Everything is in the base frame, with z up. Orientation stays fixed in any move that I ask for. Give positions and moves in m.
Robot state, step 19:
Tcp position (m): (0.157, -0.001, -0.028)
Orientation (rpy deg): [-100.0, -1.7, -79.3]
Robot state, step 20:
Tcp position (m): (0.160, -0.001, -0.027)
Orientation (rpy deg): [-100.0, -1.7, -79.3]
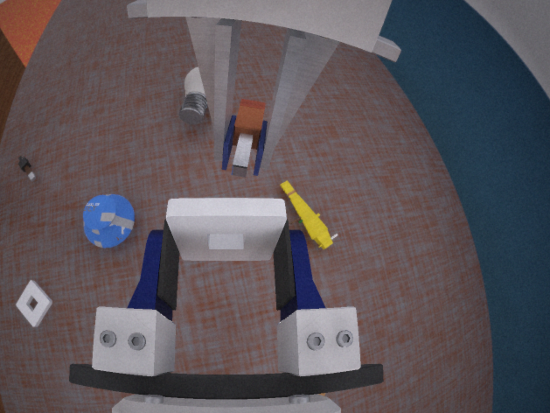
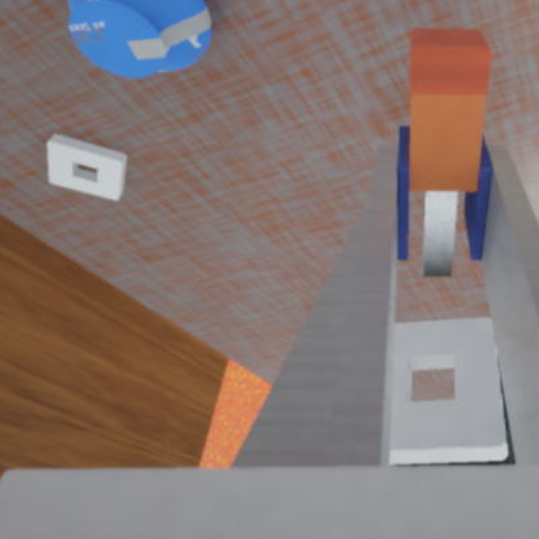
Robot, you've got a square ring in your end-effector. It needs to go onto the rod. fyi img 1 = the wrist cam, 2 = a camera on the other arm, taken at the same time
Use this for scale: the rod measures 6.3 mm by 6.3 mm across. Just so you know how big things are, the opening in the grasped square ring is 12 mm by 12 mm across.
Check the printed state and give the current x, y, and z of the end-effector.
(0.160, -0.001, -0.027)
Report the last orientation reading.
[-100.0, -1.7, -79.3]
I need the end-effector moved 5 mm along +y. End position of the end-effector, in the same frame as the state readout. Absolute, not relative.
(0.160, 0.004, -0.027)
